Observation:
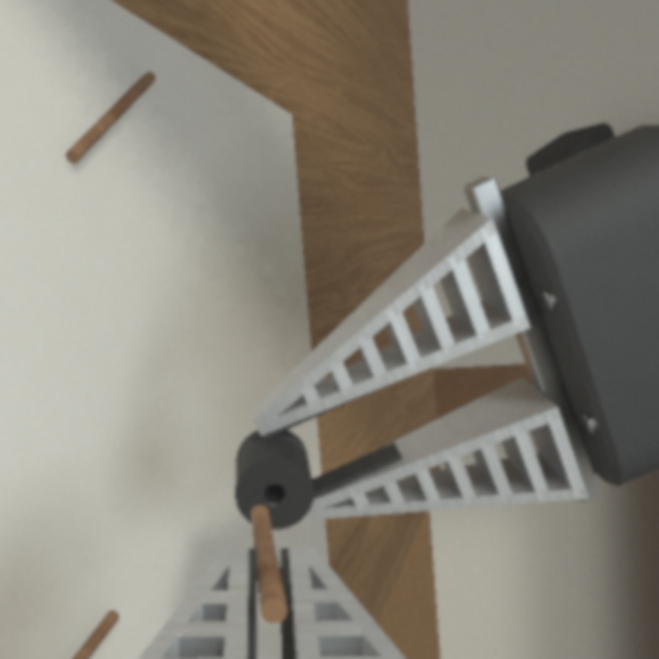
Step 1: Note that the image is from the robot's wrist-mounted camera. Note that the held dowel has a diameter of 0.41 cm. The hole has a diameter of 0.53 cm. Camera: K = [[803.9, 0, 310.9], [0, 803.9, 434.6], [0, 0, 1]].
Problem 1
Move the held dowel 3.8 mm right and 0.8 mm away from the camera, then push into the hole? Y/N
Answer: No. Tilt the held dowel's rear end 14° away from the camera, pivoting on its tip. Then make that move, and slide it straight in.

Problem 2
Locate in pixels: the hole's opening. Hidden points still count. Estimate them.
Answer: (274, 495)

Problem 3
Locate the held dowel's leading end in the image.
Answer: (259, 513)

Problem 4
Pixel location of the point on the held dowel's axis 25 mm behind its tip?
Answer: (263, 541)

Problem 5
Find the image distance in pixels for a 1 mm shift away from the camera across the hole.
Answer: 3.7

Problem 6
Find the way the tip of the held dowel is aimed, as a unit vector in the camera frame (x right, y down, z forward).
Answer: [-0.10, -0.13, 0.99]

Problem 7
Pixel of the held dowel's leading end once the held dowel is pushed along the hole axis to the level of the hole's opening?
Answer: (259, 492)
